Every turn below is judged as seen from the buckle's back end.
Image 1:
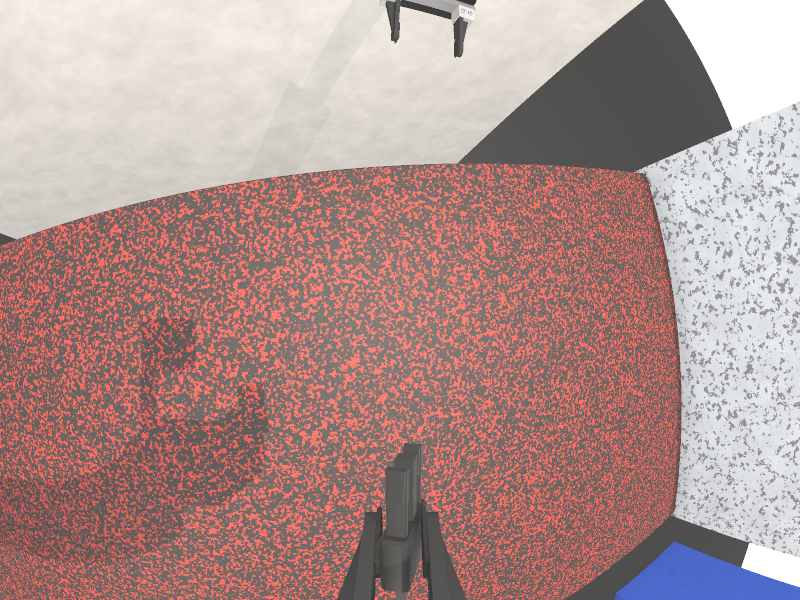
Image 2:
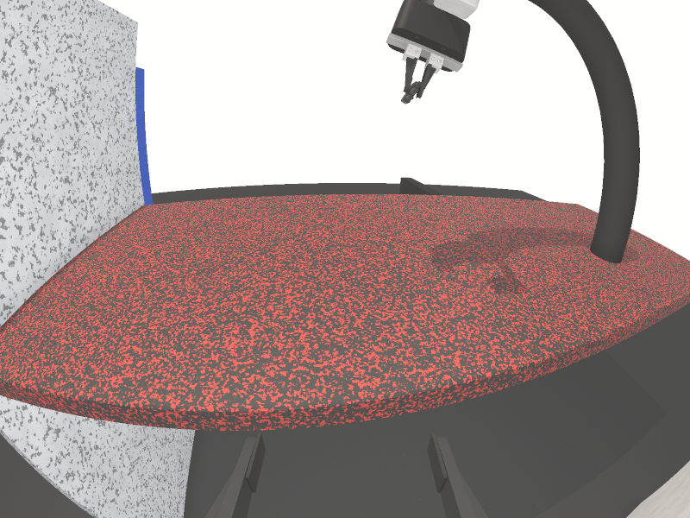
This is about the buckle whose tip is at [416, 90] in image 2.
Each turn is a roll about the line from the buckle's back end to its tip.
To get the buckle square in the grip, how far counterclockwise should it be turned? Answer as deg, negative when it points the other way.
-13.3
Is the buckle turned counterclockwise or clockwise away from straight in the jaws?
counterclockwise
